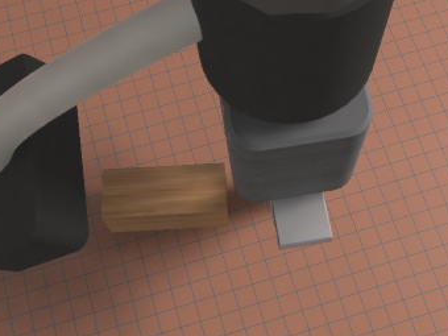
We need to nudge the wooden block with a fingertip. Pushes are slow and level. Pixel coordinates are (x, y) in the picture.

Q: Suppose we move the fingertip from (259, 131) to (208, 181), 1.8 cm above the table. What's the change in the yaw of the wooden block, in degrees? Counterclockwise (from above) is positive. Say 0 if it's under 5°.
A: -27
